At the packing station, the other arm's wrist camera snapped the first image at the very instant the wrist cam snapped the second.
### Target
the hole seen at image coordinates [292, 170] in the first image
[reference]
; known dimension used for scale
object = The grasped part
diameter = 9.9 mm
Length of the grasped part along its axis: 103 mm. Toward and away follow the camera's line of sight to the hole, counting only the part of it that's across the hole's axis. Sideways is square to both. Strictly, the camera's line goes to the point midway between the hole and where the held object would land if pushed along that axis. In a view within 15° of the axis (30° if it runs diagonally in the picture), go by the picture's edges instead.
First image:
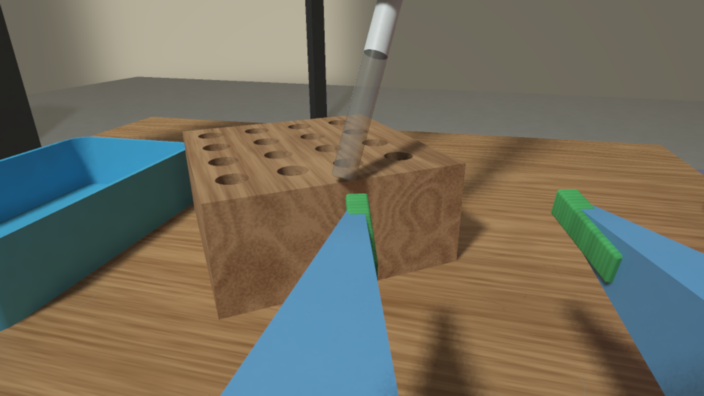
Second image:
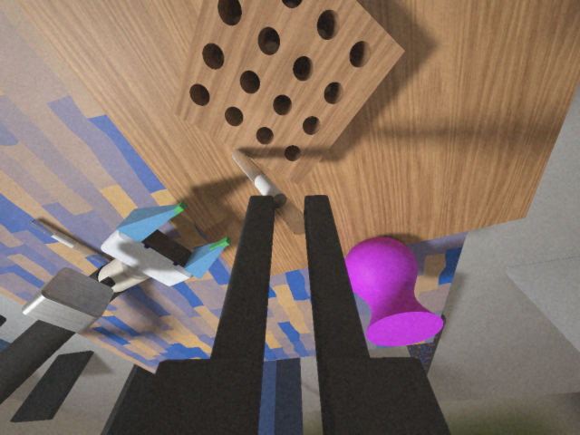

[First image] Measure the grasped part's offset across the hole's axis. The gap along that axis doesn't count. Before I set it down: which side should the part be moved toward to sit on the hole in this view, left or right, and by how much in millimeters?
Left, 20.7 millimeters
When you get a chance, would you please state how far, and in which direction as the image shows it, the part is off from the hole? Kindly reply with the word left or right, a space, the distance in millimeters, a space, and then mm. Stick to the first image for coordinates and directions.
right 20.7 mm
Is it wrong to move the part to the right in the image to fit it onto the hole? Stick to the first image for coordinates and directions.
Yes
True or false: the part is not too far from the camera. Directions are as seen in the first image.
True
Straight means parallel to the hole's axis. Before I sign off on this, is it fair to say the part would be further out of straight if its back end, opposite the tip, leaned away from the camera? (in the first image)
Yes
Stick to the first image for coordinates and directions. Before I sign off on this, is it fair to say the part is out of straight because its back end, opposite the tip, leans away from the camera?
Yes
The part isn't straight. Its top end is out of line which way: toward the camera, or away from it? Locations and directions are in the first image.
away
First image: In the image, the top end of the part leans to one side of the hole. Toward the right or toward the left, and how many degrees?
Toward the right, 17°
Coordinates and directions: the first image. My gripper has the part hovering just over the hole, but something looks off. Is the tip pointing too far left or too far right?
Too far left.
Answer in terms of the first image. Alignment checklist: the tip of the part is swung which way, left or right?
left
